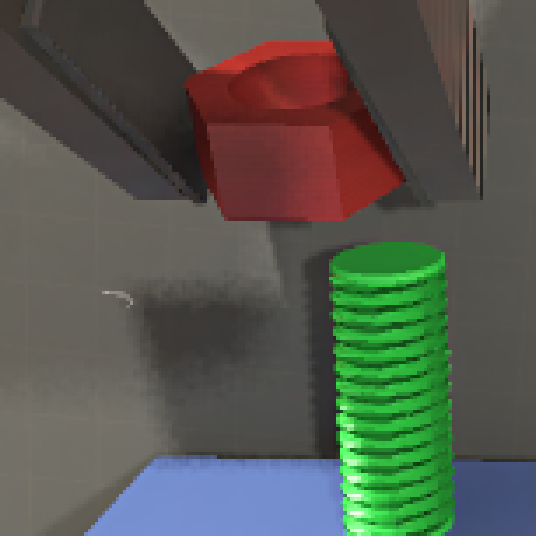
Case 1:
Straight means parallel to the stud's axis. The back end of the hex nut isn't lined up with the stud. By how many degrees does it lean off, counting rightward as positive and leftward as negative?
-4°
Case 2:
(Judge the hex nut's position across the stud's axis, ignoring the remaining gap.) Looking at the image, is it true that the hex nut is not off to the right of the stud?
Yes
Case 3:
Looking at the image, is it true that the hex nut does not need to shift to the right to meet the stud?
No
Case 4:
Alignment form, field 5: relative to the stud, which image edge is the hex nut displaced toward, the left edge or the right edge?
Left edge
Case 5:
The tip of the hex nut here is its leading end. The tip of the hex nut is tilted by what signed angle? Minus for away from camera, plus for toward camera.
-14°
